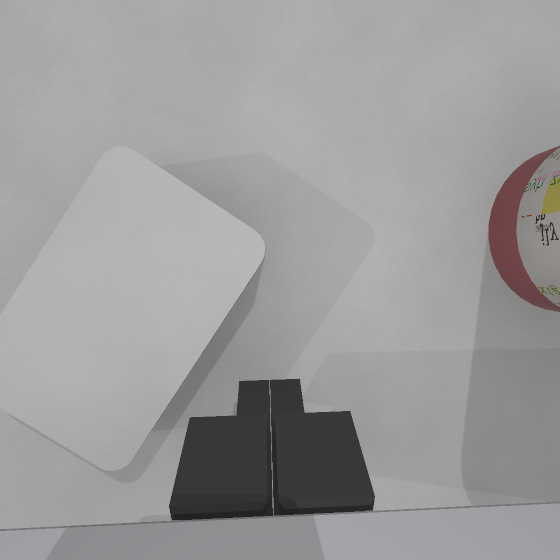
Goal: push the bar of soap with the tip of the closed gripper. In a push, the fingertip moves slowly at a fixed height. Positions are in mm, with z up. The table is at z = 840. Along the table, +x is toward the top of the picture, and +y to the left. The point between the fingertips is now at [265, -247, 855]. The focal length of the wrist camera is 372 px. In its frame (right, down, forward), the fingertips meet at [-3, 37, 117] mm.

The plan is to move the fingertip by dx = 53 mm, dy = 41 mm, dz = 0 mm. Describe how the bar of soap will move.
It slides, and turns counterclockwise by about 40° (seen from above).

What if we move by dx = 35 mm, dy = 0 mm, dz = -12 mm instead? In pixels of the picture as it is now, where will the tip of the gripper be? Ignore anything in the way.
[269, 285]
